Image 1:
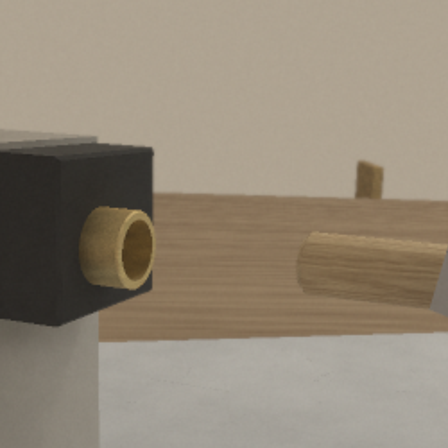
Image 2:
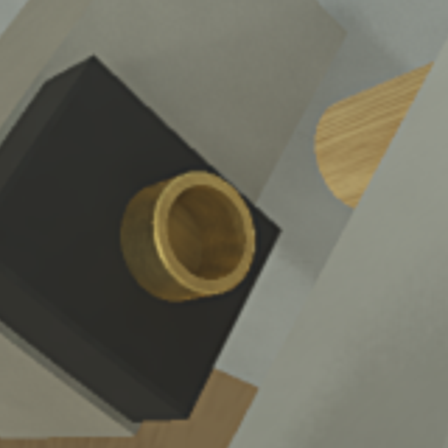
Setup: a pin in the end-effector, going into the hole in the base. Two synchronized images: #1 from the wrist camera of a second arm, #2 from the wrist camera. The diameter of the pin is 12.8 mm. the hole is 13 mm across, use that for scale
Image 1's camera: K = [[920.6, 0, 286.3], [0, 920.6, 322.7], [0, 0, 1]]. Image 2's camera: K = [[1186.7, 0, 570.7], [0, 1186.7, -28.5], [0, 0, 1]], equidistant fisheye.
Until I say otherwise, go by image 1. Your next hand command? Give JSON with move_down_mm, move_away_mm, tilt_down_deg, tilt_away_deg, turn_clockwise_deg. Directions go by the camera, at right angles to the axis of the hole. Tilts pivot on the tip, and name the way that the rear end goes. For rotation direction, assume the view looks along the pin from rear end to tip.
{"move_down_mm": 1.3, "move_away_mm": -4.8, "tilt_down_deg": 0, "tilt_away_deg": -2, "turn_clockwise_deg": 0}
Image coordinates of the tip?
(303, 262)
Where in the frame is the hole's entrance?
(137, 250)
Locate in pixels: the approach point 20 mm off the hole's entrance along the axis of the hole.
(224, 260)
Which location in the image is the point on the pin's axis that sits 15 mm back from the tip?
(375, 270)
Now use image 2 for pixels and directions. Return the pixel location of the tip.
(352, 158)
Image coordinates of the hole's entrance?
(207, 232)
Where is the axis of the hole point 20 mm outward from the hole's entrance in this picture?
(298, 207)
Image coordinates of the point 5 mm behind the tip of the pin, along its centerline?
(381, 147)
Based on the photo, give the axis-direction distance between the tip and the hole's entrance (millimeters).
35.3
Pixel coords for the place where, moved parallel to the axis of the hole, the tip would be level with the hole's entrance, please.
(179, 211)
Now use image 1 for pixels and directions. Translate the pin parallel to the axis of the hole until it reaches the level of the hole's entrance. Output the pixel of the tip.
(149, 245)
